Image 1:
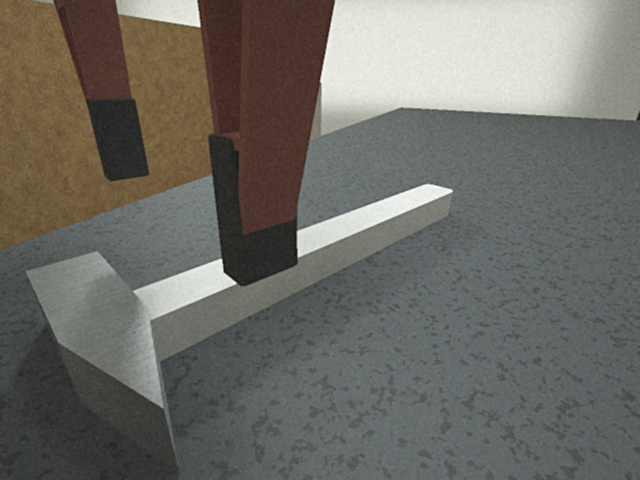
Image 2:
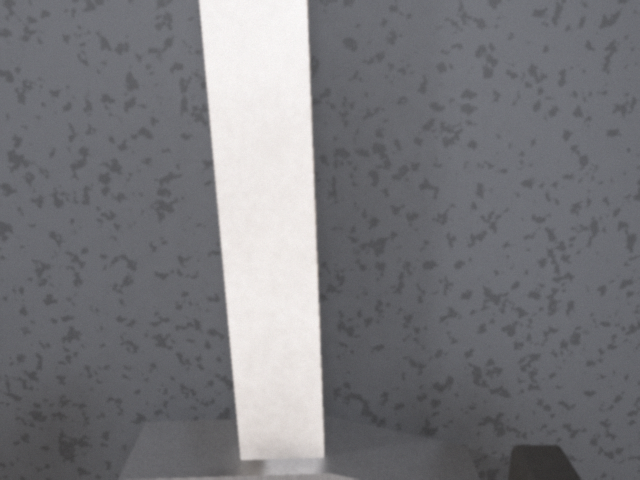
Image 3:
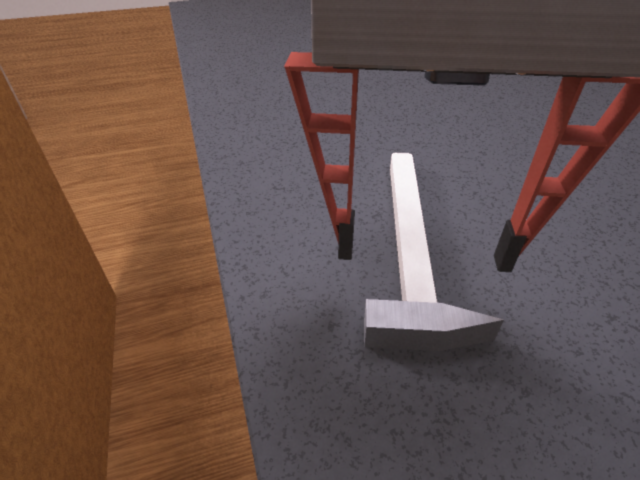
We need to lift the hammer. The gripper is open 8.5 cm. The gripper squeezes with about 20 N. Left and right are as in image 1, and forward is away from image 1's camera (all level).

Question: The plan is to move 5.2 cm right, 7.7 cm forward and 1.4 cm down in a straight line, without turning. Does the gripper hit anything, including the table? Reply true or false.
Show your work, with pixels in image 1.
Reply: Path of the gripper's tip: [175, 209] to [336, 183]
Height above the table: 4.2 cm to 2.8 cm
Nothing is in the way.
Answer: false
